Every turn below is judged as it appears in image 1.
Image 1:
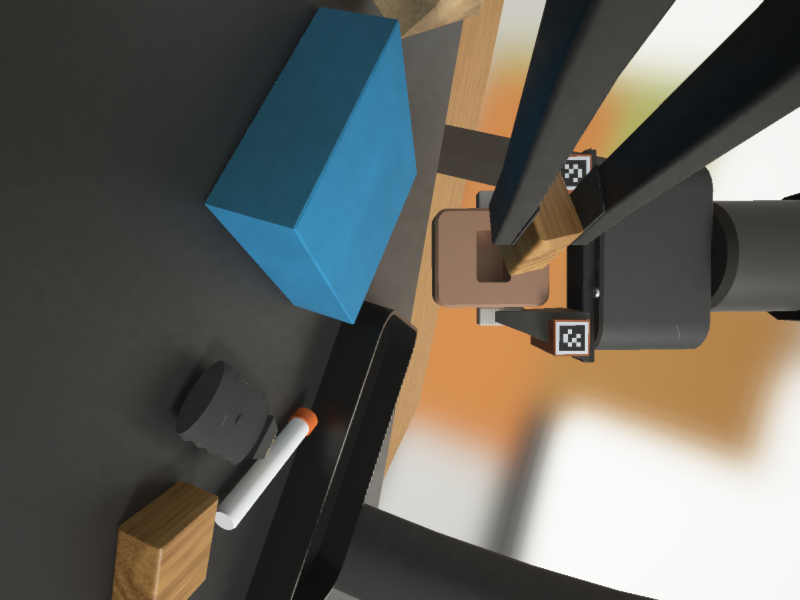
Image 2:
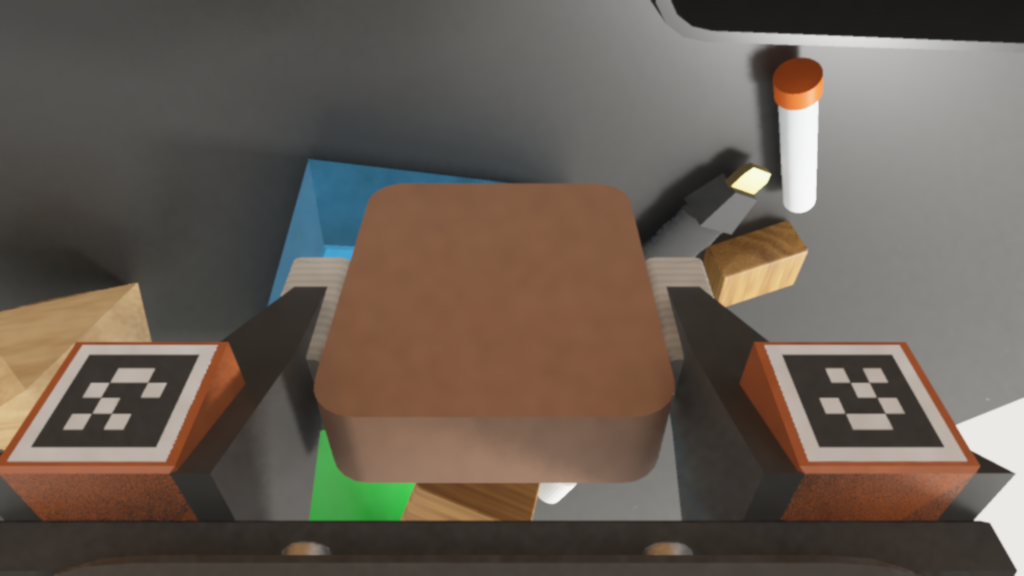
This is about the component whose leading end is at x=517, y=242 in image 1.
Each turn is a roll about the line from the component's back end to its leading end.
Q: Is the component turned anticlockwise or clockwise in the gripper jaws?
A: anticlockwise

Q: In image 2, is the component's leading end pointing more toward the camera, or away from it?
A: toward

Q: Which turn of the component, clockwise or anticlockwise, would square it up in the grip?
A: clockwise
